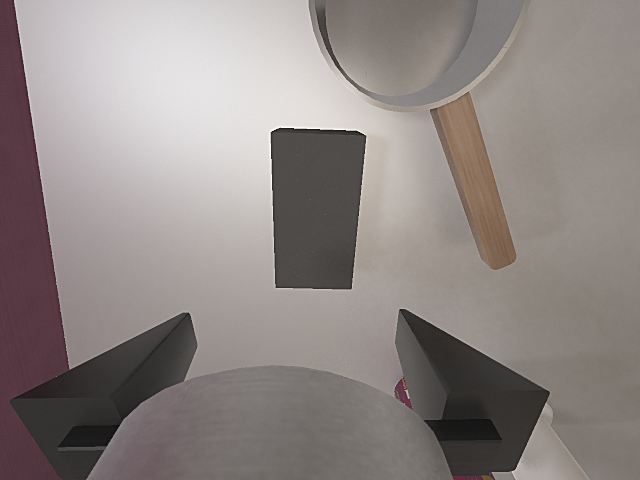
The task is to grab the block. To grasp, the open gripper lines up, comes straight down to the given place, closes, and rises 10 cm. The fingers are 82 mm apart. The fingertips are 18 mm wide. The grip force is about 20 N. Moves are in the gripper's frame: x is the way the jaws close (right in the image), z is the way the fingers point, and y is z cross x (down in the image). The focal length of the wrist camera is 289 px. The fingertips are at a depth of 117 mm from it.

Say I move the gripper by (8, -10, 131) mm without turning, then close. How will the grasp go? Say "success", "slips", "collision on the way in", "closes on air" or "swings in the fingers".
success

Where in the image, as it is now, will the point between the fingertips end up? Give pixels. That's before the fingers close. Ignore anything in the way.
(315, 205)
